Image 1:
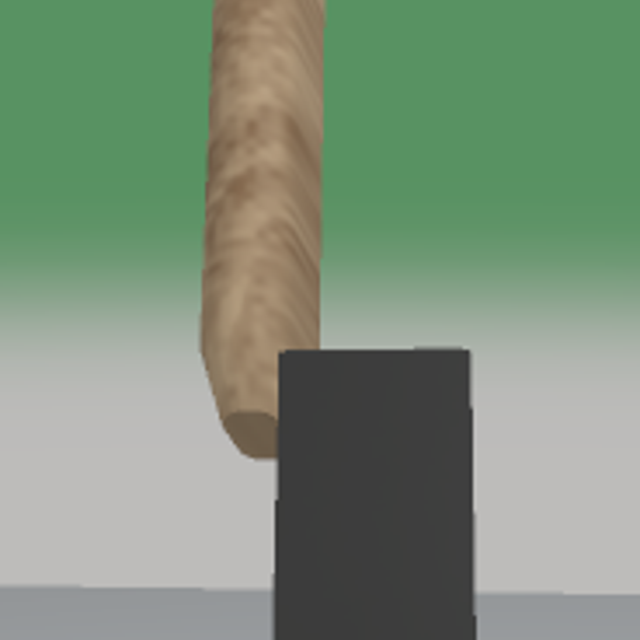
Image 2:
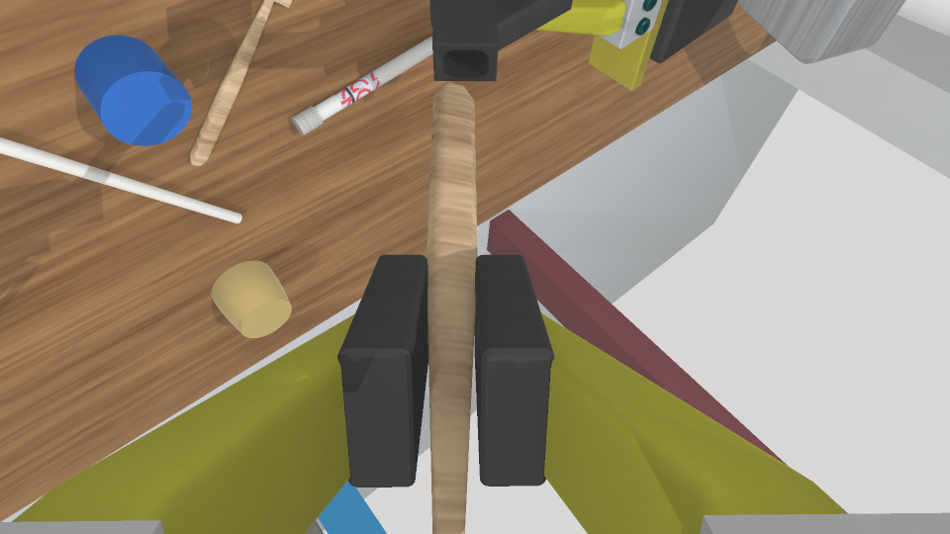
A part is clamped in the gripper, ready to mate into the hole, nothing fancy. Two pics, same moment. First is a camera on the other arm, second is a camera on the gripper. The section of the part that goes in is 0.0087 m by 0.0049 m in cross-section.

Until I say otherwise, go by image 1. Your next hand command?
Twist the part 16° counterclockwise, as seen from its rear end. Move the part 6 mm right and 3 mm towards the camera. Then guide it straight in.
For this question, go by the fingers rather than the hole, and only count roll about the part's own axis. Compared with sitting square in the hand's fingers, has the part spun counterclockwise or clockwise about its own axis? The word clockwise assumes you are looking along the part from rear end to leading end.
clockwise
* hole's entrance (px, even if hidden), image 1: x=377, y=414
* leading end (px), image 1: x=258, y=435
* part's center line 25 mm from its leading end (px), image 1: x=269, y=41
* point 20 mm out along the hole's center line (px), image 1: x=378, y=88
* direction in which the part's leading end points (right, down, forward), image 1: [0.00, 0.93, -0.36]
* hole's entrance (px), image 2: x=465, y=64
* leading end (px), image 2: x=454, y=89
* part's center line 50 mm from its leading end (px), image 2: x=451, y=298
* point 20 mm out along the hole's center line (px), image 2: x=465, y=135
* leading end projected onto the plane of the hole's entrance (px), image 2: x=454, y=88
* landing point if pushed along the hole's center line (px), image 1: x=258, y=438
